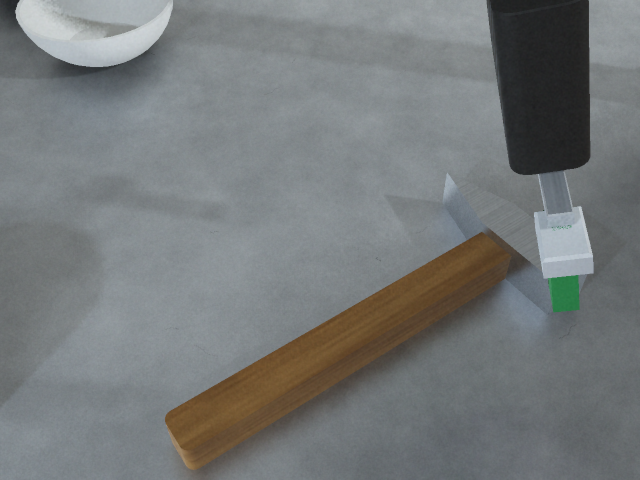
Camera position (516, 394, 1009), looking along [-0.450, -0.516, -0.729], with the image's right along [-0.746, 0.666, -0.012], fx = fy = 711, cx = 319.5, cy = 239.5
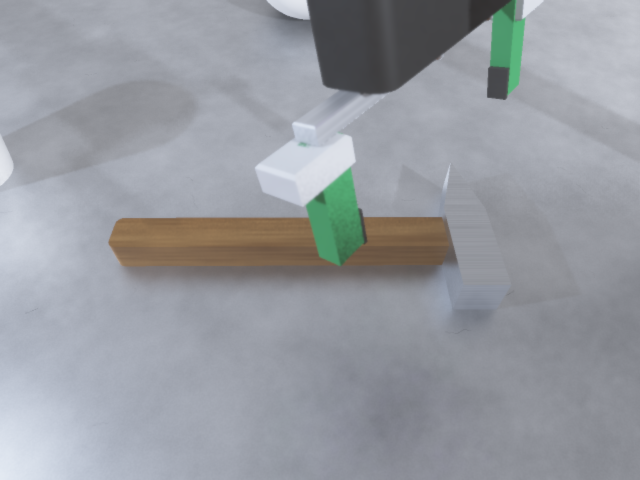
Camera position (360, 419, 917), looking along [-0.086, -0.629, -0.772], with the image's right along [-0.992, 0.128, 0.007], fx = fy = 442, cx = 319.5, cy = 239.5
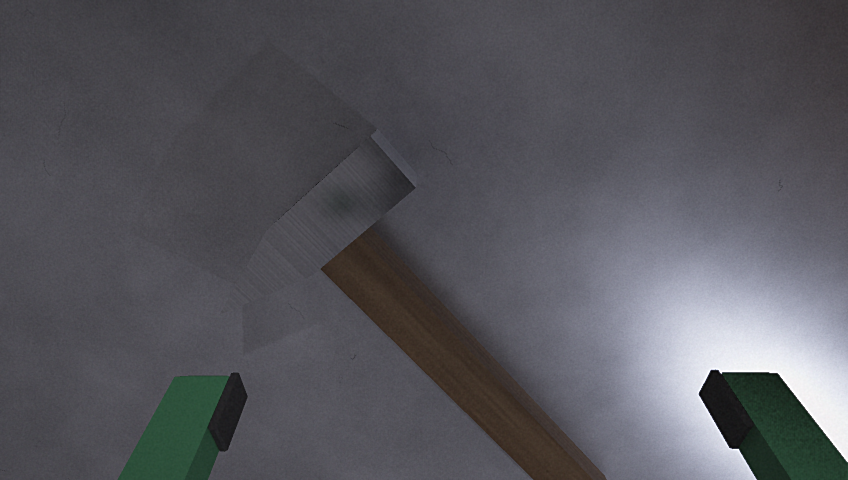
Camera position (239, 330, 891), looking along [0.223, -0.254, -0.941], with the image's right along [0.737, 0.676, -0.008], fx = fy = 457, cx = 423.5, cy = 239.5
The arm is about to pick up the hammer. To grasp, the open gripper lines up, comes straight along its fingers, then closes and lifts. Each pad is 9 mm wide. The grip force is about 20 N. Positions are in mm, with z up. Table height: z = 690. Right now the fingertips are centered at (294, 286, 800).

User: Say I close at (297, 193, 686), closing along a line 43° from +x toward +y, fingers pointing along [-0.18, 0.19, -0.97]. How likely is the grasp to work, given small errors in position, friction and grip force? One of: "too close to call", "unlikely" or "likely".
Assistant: unlikely
